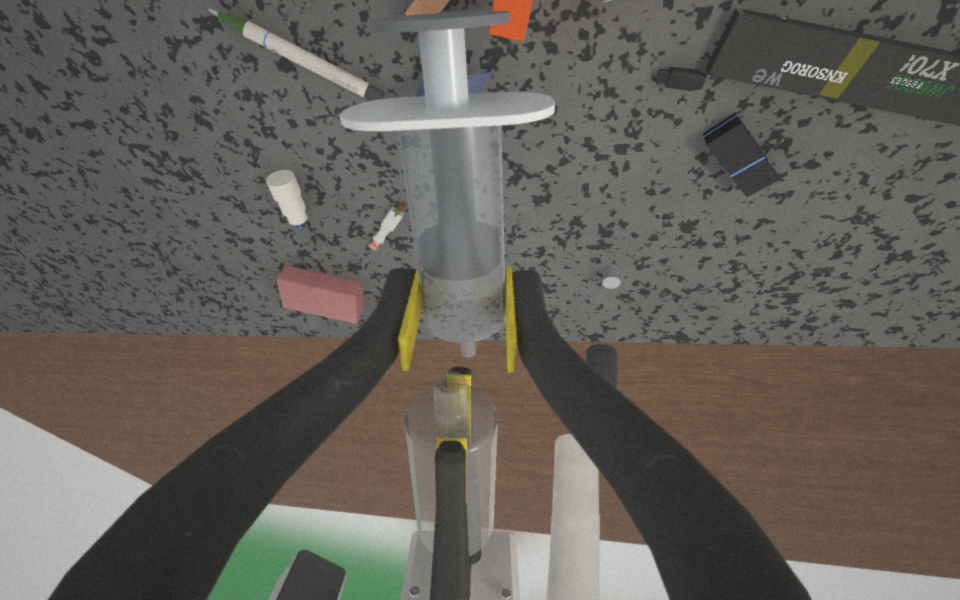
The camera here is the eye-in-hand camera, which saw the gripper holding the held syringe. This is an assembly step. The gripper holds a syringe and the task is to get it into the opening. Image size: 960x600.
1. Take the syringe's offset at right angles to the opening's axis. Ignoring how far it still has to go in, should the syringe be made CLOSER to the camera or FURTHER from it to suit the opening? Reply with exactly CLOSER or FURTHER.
FURTHER
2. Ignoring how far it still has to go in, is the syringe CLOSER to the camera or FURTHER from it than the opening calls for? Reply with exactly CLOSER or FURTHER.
CLOSER
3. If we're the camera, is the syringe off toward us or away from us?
toward us
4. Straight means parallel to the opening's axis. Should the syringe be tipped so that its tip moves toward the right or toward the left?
Its tip should move toward the left.
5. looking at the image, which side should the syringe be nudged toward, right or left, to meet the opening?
left
